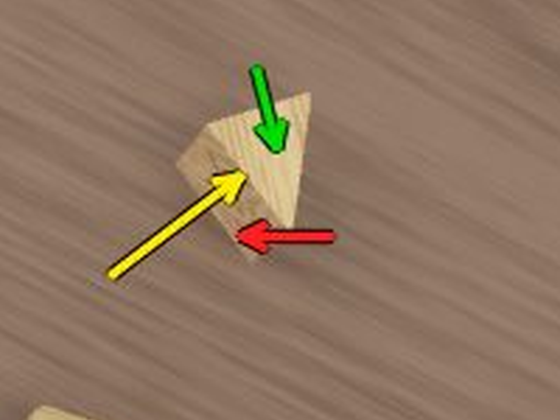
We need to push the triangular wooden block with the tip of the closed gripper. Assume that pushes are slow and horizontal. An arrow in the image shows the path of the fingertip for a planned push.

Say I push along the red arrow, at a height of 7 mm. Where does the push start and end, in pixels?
From (330, 236) to (242, 236)

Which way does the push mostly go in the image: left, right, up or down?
left

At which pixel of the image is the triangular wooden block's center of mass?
(249, 170)

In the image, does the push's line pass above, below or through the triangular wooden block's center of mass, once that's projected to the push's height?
Below it

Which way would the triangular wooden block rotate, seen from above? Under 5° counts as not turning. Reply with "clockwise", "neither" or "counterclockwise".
clockwise
